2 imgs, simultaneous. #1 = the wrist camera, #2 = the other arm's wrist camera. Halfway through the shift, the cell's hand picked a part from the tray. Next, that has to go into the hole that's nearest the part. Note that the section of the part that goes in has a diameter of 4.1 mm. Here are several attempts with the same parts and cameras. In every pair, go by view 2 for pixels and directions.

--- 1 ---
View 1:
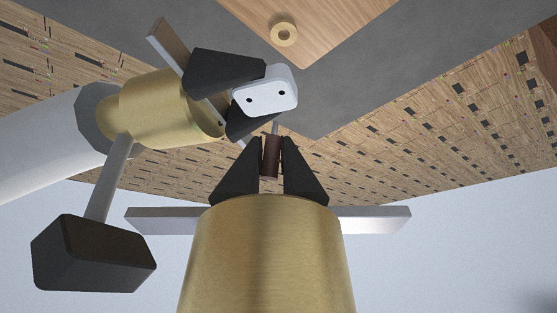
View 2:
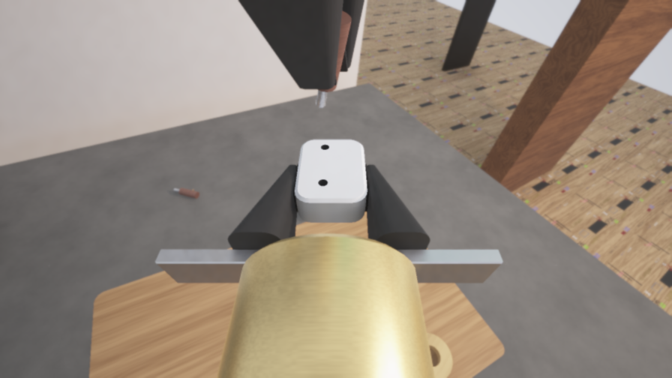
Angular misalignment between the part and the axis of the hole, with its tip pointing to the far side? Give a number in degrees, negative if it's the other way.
+8.8
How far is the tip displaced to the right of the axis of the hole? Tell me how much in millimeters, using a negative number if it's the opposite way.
-1
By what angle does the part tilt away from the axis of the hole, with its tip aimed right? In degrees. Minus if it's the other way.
-10.9
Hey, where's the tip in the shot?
(320, 104)
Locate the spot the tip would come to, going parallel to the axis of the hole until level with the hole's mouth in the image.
(322, 150)

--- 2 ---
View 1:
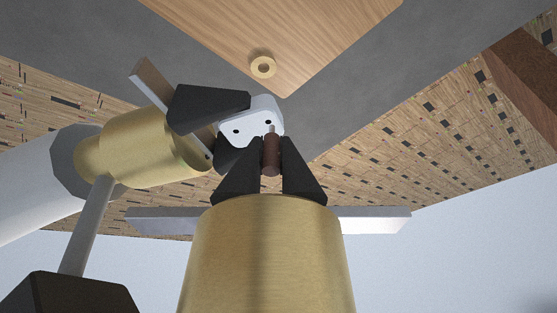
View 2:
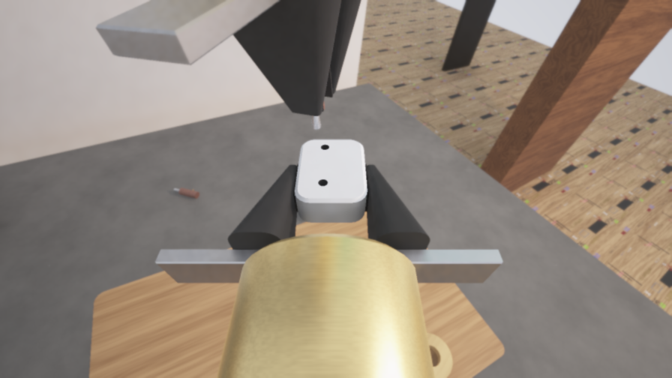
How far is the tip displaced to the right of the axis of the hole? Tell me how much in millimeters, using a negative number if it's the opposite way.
-4
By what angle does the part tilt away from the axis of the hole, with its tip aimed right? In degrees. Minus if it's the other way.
+3.9
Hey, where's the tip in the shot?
(316, 127)
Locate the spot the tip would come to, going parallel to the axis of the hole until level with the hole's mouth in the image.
(317, 142)
